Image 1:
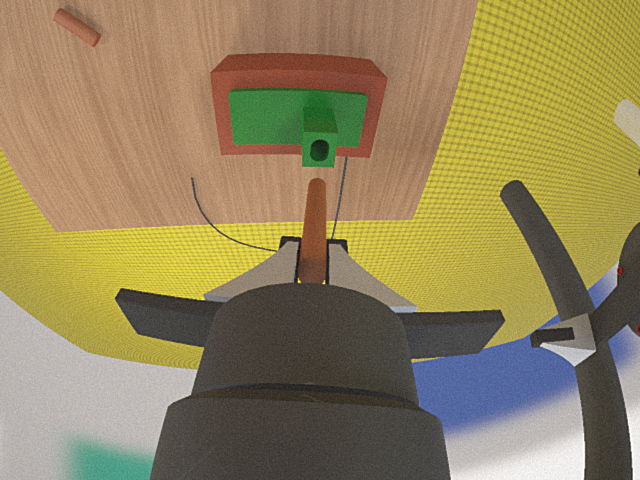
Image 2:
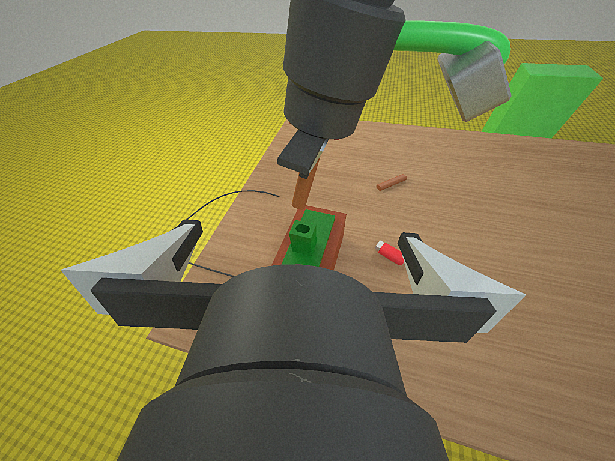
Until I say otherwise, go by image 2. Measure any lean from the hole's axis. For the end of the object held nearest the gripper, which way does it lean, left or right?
right

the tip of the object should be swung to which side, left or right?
right

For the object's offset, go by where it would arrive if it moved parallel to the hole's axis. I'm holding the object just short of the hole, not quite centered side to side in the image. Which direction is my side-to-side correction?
Rightward.

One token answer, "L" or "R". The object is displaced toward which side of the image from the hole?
L

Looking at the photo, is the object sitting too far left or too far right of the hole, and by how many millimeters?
Too far left, 2 mm

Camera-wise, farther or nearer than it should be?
Farther

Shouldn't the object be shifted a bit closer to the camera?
Yes

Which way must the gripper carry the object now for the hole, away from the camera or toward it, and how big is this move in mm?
Toward the camera, 5 mm.
